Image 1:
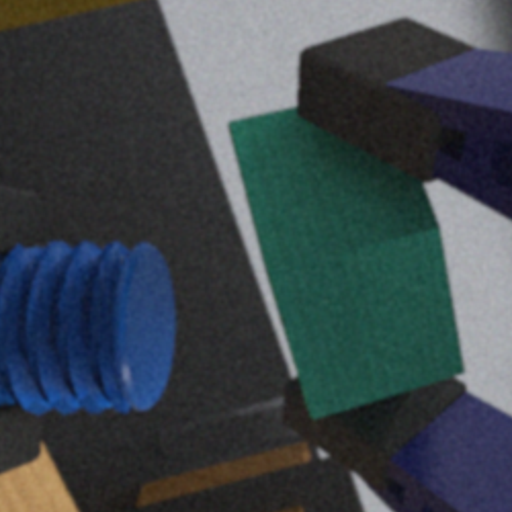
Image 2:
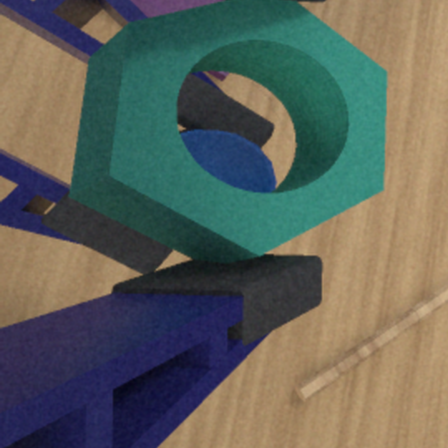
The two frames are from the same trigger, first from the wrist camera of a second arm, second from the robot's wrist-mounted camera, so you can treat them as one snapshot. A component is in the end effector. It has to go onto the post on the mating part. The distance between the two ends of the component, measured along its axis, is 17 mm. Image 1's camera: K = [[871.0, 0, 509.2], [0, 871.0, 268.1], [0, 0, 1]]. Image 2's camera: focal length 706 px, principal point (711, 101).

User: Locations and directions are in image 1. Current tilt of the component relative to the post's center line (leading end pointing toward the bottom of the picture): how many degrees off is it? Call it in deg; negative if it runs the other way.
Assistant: 16
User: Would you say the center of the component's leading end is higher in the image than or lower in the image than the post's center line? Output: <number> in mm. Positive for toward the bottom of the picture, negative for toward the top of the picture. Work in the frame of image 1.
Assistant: -6.2
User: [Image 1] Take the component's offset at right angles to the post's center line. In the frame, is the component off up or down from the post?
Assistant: up
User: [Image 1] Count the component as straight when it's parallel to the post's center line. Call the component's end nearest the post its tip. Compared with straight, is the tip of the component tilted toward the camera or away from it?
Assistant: The tip is tilted 7° toward the camera.
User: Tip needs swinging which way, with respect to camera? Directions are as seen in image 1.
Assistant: Away from the camera.
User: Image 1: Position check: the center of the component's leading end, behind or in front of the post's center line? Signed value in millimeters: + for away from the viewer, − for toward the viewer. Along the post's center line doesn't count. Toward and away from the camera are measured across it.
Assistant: -3.7
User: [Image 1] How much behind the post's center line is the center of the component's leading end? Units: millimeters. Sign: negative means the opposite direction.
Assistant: -3.7
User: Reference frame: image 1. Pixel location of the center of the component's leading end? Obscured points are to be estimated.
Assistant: (272, 272)
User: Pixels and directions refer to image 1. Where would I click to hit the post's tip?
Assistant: (152, 326)
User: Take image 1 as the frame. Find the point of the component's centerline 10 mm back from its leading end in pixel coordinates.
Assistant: (358, 249)
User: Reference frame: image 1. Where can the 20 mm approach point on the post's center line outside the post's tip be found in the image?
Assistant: (327, 325)
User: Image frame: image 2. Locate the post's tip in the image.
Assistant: (206, 188)
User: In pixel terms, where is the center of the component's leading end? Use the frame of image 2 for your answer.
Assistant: (220, 139)
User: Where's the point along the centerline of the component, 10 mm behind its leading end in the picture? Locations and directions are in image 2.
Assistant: (248, 125)
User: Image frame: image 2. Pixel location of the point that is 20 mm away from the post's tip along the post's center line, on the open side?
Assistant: (214, 188)
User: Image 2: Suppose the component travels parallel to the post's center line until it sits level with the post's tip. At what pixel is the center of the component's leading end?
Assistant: (213, 144)
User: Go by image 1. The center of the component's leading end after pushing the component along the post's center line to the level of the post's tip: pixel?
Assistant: (142, 272)
